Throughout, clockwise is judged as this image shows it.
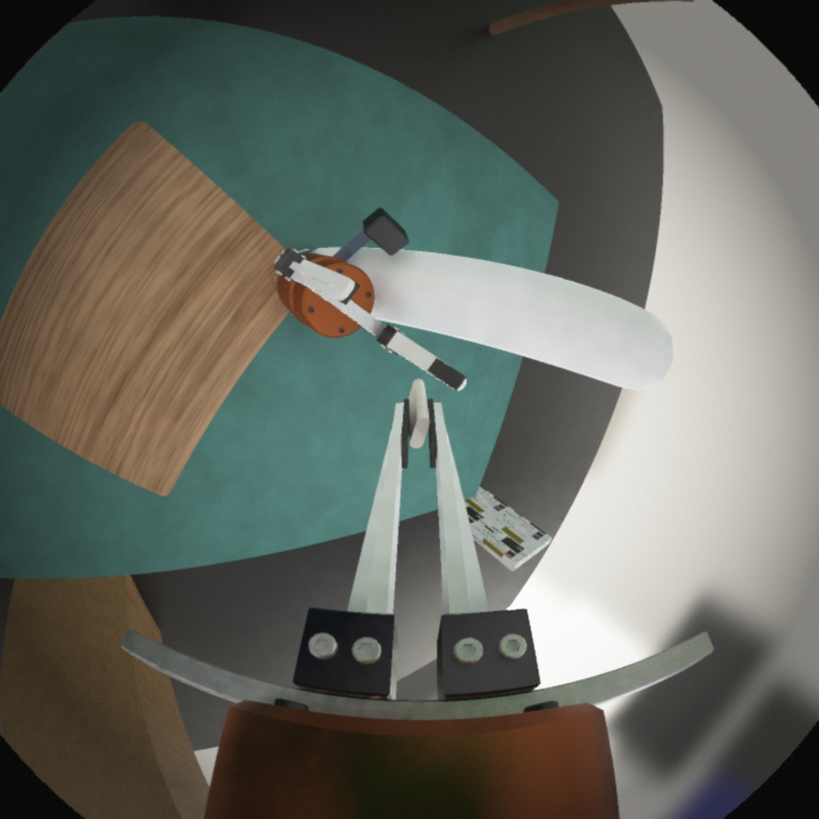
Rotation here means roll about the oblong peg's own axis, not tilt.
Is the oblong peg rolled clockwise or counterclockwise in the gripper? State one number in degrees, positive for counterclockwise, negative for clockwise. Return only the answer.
-16
